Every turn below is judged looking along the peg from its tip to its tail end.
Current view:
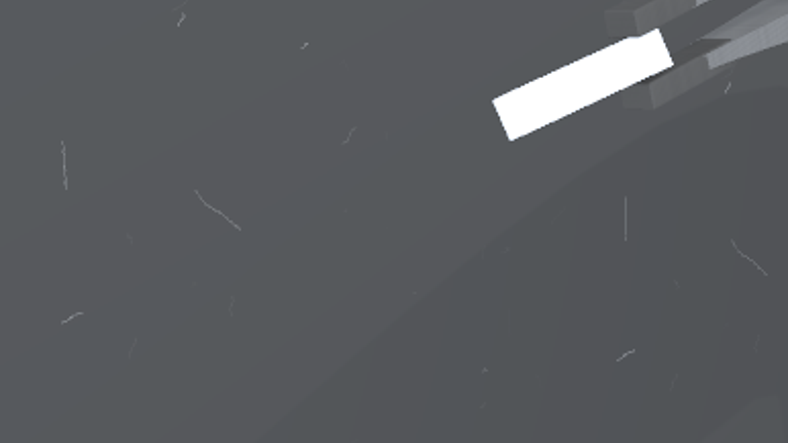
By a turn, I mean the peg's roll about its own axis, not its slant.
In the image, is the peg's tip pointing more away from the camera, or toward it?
toward

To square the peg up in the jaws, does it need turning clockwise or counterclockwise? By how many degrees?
18.2° clockwise
